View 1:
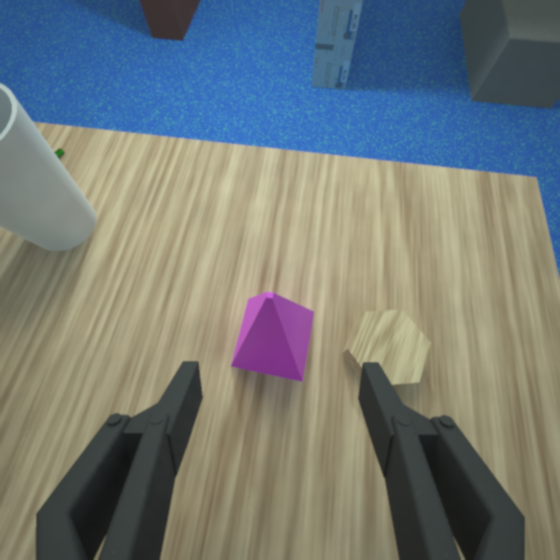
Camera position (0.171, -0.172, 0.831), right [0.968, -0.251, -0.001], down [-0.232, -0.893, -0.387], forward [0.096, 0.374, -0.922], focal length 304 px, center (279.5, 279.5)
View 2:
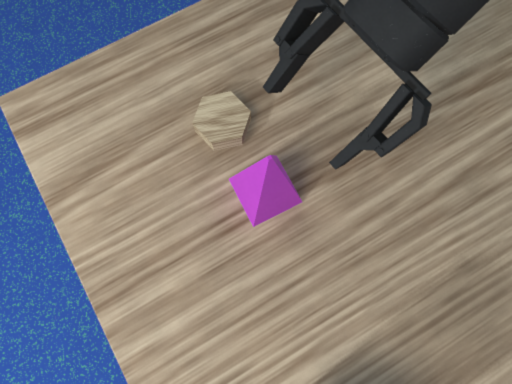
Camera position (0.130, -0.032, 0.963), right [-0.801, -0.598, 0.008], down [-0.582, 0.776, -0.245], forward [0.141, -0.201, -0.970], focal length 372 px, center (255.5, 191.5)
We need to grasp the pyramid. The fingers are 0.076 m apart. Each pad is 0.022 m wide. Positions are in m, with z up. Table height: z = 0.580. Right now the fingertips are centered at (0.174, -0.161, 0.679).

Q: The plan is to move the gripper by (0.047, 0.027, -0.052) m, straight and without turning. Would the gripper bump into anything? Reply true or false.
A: true

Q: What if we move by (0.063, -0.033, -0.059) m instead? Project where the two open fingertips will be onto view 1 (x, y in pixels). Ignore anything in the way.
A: (329, 414) and (449, 414)

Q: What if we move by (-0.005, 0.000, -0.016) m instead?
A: (198, 385) and (342, 386)

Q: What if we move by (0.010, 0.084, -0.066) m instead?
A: (217, 275) and (313, 276)

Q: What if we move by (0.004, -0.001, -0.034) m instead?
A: (221, 385) and (352, 385)

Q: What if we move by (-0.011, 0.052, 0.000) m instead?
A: (165, 288) and (307, 289)

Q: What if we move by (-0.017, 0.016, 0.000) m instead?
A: (162, 357) and (317, 358)
